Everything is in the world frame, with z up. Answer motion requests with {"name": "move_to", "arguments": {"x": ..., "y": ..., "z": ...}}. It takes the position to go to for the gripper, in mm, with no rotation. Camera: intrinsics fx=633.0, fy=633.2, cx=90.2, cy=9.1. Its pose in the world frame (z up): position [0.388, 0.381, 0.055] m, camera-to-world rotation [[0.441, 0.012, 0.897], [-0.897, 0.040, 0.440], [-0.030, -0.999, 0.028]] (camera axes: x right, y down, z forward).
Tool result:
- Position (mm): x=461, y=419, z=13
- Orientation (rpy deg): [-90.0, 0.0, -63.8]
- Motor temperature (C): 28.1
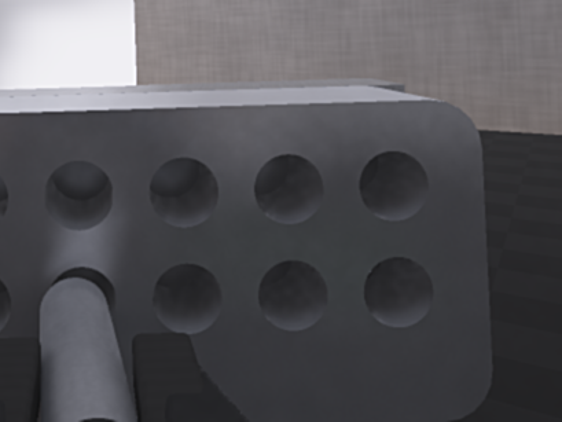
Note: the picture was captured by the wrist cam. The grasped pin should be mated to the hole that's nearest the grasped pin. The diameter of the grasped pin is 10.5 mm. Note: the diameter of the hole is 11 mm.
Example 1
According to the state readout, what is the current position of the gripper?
x=461, y=419, z=13

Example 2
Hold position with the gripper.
{"name": "move_to", "arguments": {"x": 461, "y": 419, "z": 13}}
